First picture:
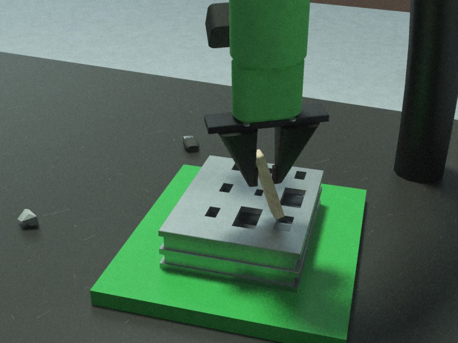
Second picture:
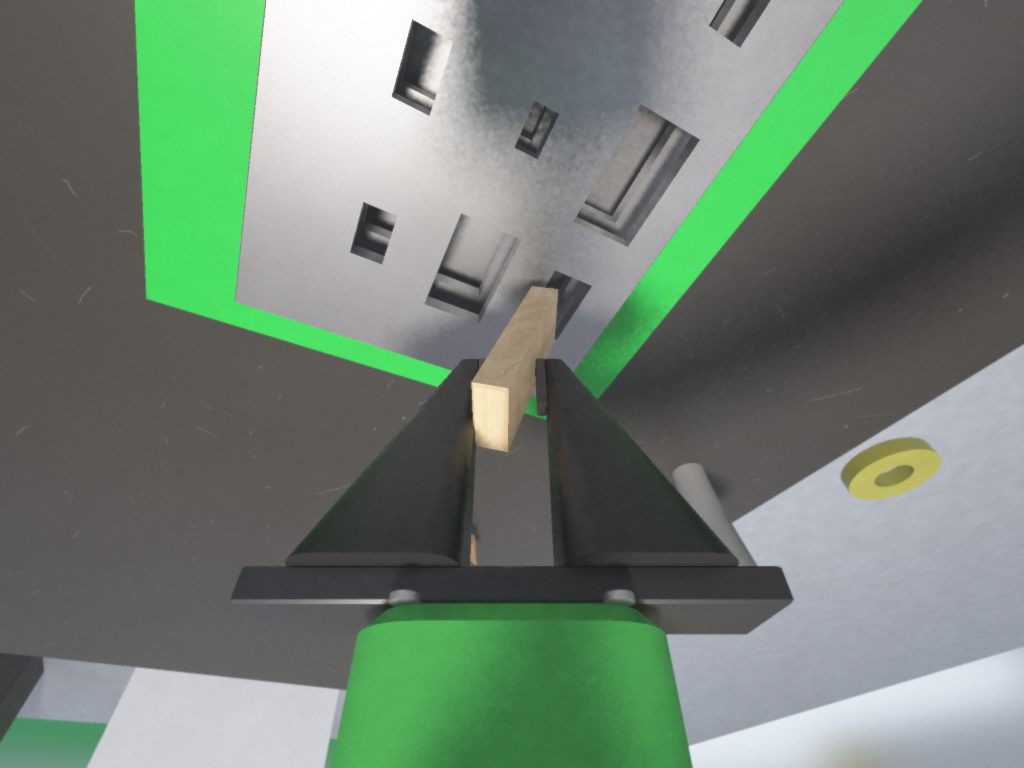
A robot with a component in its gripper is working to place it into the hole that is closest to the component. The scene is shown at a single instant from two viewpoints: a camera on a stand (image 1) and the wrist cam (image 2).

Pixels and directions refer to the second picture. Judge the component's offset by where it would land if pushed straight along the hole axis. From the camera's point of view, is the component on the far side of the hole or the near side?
The near side
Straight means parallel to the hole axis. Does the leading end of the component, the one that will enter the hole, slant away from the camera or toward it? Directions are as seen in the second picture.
away
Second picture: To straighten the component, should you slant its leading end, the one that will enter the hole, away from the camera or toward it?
toward
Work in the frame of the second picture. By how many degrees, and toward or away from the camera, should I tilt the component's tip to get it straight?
12 degrees, toward the camera.
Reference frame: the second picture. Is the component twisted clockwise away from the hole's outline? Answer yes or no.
No
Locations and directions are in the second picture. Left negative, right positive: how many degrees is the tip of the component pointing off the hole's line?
16°
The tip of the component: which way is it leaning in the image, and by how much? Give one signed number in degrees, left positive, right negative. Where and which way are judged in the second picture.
-16°
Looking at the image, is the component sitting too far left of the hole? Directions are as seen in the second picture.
Yes
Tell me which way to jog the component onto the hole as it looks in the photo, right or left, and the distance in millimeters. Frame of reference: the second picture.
Right, 4.2 millimeters
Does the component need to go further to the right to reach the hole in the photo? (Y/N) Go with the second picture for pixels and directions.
Y
